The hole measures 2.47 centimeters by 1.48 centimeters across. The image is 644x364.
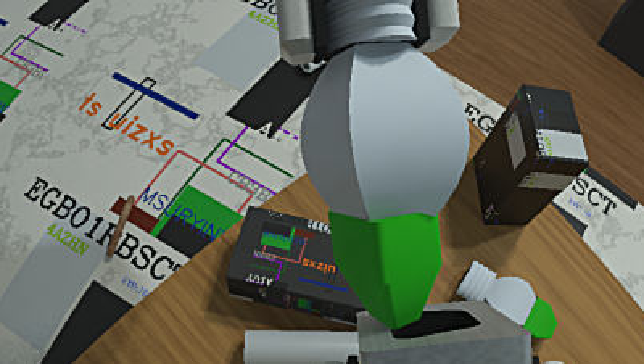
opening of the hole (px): [431, 320]
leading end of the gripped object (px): [396, 316]
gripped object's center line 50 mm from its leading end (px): [364, 20]
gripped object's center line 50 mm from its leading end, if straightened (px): [374, 31]
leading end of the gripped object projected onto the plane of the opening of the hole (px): [397, 323]

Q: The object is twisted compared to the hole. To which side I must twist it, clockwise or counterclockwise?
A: Clockwise

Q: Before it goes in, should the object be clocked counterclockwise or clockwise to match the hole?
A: clockwise

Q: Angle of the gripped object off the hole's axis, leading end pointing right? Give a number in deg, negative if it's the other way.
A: 1

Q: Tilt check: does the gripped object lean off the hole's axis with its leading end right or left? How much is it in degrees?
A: right, 1°

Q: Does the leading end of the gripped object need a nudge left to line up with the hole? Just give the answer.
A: no

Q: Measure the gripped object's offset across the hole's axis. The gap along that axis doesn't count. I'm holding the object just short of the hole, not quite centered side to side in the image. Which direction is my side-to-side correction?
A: Rightward.

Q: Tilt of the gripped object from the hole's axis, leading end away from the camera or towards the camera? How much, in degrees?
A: away, 9°

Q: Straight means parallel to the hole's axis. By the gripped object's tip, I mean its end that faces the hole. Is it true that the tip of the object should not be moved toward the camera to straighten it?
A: No
